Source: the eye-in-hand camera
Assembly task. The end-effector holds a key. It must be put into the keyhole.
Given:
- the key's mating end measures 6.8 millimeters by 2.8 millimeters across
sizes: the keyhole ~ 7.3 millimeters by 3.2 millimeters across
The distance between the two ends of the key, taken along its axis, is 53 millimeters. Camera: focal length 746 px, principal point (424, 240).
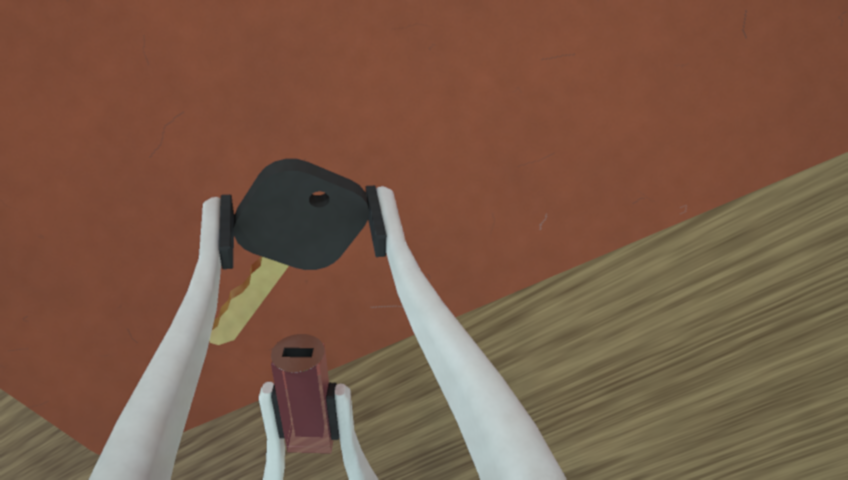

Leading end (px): (214, 339)
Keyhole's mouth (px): (297, 352)
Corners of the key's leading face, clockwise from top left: (210, 333), (218, 335), (218, 345), (209, 342)
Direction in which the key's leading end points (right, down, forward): [-0.56, 0.66, 0.50]
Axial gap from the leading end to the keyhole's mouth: 10 mm
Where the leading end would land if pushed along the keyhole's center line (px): (222, 369)
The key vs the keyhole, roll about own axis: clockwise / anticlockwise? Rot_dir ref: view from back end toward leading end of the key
Anticlockwise
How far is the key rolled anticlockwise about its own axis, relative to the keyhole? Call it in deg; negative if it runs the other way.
13
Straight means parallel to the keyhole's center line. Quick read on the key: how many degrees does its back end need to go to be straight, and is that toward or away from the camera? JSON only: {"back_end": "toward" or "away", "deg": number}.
{"back_end": "away", "deg": 12}
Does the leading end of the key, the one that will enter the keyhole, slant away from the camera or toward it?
away
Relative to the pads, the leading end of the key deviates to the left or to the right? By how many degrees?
31° left
